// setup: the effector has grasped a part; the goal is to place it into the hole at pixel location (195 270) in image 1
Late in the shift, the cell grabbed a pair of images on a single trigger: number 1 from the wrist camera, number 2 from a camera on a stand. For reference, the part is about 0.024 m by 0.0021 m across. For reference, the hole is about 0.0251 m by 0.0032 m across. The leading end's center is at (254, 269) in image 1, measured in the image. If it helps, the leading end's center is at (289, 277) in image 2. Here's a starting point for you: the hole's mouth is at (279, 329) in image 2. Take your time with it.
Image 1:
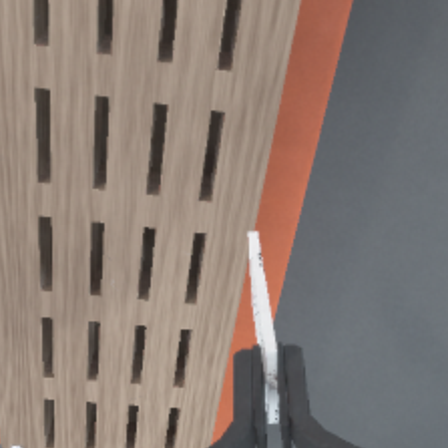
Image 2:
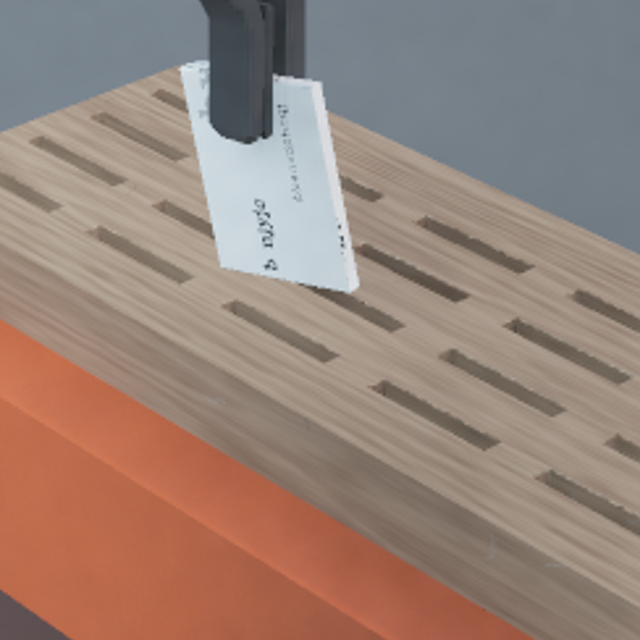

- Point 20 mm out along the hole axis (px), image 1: (192, 322)
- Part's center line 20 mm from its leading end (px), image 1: (265, 339)
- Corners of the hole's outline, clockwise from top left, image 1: (194, 232), (206, 234), (195, 305), (184, 303)
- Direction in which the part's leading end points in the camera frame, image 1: [-0.10, -0.64, 0.76]
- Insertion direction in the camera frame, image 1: [-0.04, -0.55, 0.84]
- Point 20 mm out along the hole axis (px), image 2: (272, 212)
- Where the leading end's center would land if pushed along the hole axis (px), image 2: (296, 403)
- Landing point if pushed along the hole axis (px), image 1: (250, 218)
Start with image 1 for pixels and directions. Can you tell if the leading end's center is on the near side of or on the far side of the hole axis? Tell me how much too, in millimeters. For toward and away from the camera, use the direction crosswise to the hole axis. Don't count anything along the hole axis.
17.1 mm to the near side
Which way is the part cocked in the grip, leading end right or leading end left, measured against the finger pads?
Left
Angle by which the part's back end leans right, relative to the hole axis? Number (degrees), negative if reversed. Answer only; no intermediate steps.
4
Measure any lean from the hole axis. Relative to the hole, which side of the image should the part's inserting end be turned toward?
Right
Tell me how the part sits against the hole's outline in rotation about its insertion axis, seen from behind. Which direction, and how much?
Counterclockwise, 12 degrees
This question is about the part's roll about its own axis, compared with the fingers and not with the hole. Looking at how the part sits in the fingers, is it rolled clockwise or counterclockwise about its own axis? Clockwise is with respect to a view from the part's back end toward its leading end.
Clockwise
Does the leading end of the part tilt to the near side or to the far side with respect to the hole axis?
Near side
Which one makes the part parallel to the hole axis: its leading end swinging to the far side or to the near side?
Far side
